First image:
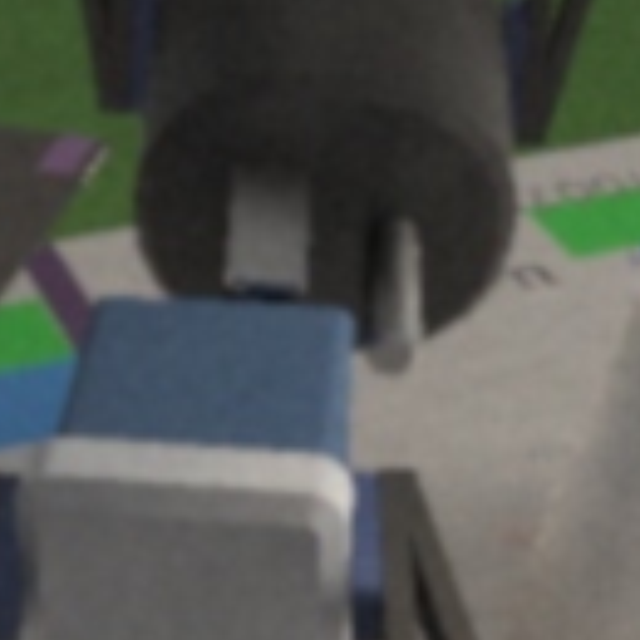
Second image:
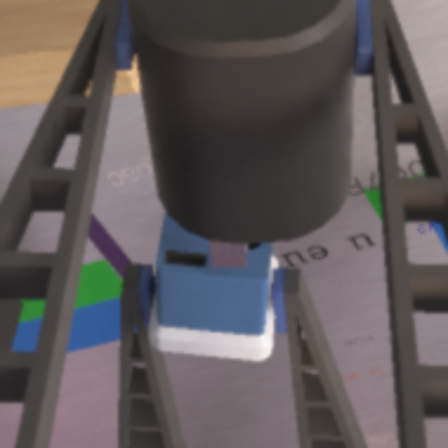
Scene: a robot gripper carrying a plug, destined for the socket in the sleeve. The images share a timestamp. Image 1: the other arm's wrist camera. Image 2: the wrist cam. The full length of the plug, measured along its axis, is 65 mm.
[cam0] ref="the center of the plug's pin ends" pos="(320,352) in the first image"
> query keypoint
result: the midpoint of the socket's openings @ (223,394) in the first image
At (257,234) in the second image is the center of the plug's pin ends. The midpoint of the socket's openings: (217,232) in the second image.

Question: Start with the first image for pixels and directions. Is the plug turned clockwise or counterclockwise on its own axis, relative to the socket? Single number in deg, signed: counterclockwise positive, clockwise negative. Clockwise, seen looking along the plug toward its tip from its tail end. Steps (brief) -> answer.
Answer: Across its tip, its midline runs from (221,343) to (419,360)
Matched to the socket, that would run from (221,350) to (420,353)
So it's rolled about 5° counterclockwise
So: 5

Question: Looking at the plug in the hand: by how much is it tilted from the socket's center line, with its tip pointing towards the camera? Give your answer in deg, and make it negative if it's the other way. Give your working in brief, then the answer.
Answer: Tip at (320,352)
50 mm back along its center line: (327,41)
If it were straight, that would be at (366,55)
The difference has a component of 7.9 px towards the camera
At about 8.88 px/mm, that's 7.9 / 8.88 = 0.9 mm
Its tail end leans asin(0.9 / 50) = 1° that way, so its tip points away from the camera
So: -1

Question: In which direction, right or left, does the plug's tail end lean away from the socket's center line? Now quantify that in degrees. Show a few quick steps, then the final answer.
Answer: Tip at (320,352)
50 mm back along its center line: (327,41)
If it were straight, that would be at (366,55)
The difference has a component of 40.3 px left
At about 10.09 px/mm, that's 40.3 / 10.09 = 4.0 mm
Its tail end leans asin(4.0 / 50) = 5° that way, so its tip points right
So: left, 5°

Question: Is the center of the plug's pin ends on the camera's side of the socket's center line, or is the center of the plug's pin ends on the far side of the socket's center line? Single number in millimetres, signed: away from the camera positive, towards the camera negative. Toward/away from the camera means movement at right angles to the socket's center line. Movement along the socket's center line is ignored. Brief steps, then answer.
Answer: The first image: tip at (320,352), socket at (223,394)
The second image: tip at (257,234), socket at (217,232)
Let g be the gap along the axis, d the offset away from the first image's camera, and s the offset to the right in the first image
s ≈ 7.3 mm
In the first image it looks 5.0 mm out along the axis: 0.62 g - 0.79 d + 0.02 s = 5.0
In the second image it looks -0.1 mm out along the axis: 0.58 g + 0.81 d + 0.05 s = -0.1
Solving: g = 3.7 mm, d = -3.2 mm
So: -3.2
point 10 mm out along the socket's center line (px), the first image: (237,323)
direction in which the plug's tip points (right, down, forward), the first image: [-0.05, 0.61, -0.79]
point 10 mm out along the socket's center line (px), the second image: (218,199)
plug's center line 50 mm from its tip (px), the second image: (244,45)
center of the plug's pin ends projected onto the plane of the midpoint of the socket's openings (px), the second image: (256,246)
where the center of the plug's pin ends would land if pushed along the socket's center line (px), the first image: (316,379)

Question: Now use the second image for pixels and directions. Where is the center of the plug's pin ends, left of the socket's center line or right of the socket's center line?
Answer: right

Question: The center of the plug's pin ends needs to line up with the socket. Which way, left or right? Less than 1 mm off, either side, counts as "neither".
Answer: left
